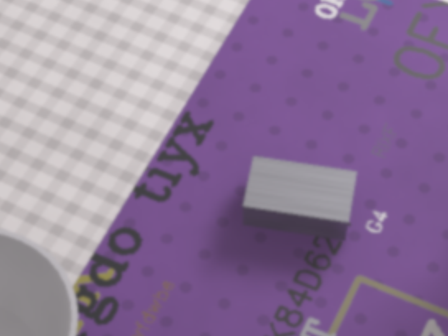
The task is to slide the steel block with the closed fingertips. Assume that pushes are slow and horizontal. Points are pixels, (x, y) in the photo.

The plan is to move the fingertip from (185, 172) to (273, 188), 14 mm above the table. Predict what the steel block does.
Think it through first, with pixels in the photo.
In the photo, it goes mostly right.
The center of mass is at (299, 198). Projected to the push's height, it's at (299, 193).
The push's line passes through the center of mass.
Pushing right, through the center of mass, slides it with almost no turn.
Answer: It slides along with almost no turn.
